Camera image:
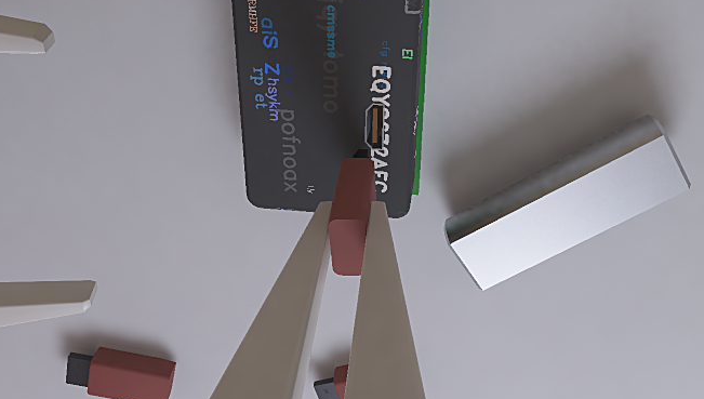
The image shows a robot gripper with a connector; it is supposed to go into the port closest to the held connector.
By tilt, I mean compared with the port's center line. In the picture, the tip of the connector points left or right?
left

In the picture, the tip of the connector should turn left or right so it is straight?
right

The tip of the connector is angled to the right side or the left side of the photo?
It is angled to the left side.

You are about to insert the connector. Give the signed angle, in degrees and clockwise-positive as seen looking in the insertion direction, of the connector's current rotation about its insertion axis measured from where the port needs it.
-3°

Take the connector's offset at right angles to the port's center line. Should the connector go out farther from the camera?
No

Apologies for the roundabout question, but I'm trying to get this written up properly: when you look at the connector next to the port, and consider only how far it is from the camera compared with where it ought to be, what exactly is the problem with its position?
It's too far from the camera

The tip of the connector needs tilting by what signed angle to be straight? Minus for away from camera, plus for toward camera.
-3°
